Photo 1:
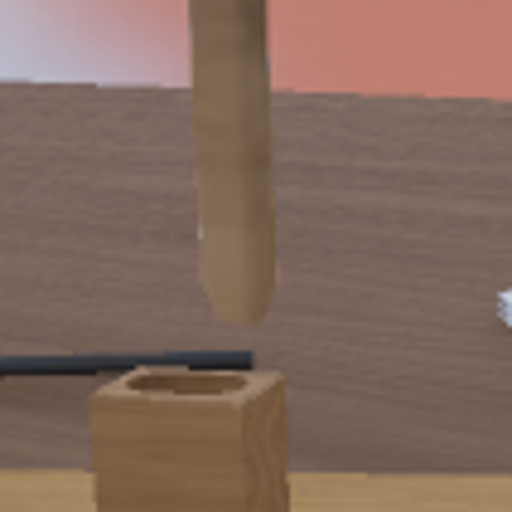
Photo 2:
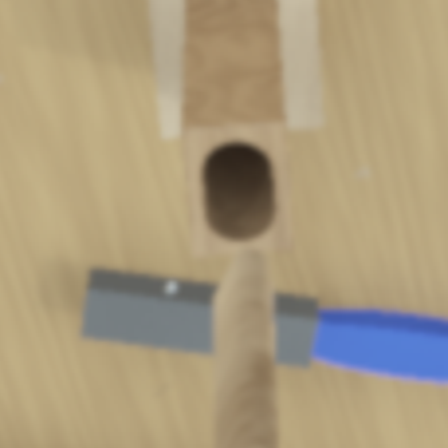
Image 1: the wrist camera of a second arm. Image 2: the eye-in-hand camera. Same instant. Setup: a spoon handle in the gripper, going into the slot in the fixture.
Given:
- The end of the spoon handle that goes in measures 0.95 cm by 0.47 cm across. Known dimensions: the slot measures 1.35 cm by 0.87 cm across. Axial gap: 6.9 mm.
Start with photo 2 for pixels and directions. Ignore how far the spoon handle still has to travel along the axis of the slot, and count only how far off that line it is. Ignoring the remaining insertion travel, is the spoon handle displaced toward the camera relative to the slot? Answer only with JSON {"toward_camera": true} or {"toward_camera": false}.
{"toward_camera": false}
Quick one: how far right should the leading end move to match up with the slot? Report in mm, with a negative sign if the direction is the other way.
0
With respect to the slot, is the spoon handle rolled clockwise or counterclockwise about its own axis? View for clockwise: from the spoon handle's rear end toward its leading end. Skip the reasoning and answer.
Clockwise
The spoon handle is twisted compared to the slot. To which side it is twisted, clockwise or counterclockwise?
Clockwise
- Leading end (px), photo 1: (240, 320)
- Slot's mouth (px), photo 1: (187, 383)
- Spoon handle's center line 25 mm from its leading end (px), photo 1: (229, 65)
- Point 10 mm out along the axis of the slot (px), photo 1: (182, 287)
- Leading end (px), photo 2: (242, 267)
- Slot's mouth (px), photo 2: (238, 192)
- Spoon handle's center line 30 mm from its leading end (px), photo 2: (245, 405)
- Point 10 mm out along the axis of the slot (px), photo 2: (239, 231)
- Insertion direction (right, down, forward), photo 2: [-0.01, -0.43, 0.90]
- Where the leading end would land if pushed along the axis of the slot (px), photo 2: (241, 239)
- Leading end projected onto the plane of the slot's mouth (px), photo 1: (243, 386)
